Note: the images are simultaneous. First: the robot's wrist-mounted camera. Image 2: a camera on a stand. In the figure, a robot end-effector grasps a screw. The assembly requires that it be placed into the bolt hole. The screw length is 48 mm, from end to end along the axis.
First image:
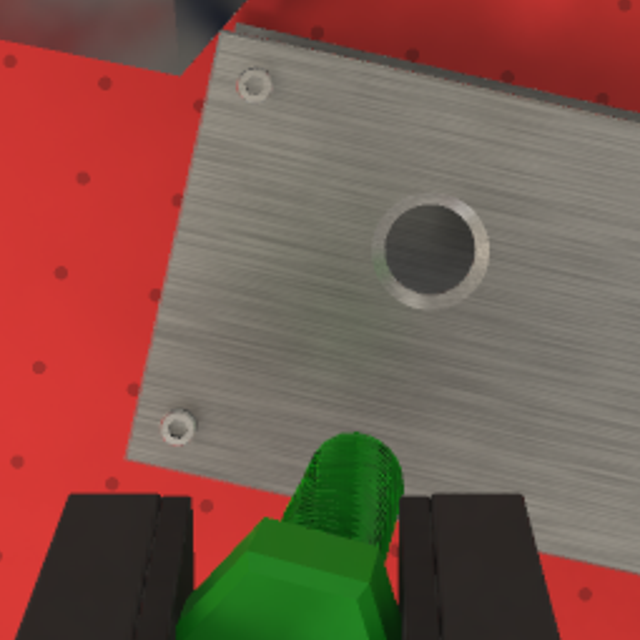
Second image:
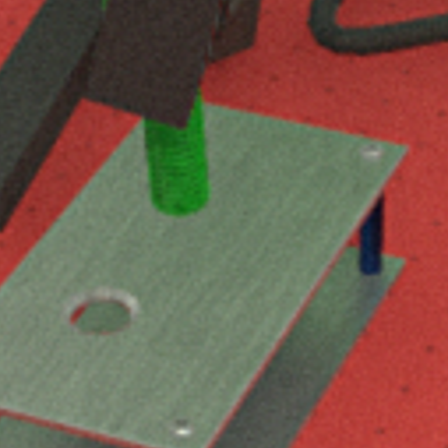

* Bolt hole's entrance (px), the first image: [430, 251]
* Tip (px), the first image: [355, 480]
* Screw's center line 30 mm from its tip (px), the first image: [315, 589]
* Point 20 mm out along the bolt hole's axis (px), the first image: [439, 282]
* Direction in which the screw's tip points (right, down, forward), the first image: [0.11, -0.01, 0.99]
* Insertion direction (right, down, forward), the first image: [0.00, -0.01, 1.00]
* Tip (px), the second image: [180, 198]
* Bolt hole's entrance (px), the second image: [100, 311]
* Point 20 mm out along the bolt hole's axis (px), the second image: [93, 218]
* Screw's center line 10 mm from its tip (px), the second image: [176, 152]
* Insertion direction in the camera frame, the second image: [0.01, 0.81, 0.58]
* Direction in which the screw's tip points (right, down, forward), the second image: [0.04, 0.74, 0.67]
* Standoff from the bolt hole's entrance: 31.9 mm
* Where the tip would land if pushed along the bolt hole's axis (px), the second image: [187, 351]
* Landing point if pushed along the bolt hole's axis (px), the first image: [354, 398]
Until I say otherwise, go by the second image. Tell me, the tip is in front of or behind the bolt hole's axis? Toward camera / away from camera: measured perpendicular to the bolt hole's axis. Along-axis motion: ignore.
In front
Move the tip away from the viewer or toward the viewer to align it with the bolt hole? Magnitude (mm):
Away, 13.0 mm
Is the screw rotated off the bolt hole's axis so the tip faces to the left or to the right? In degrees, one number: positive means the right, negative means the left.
2
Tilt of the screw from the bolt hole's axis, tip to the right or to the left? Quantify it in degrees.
Right, 2°
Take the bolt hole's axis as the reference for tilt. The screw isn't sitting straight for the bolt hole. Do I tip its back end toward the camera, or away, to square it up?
Away
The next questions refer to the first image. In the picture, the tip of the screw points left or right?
right
